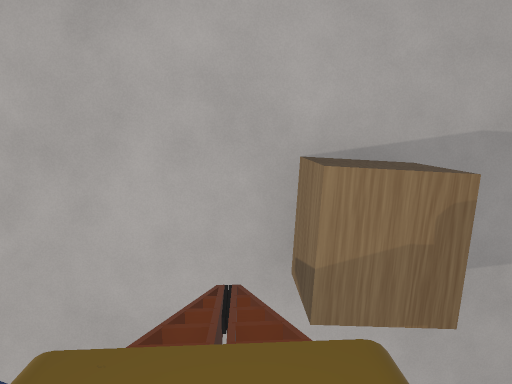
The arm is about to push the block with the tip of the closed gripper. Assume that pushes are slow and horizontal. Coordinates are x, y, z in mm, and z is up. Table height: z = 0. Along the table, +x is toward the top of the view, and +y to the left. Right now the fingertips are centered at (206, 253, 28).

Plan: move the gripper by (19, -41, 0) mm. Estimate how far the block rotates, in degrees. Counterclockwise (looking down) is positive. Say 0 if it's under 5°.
0
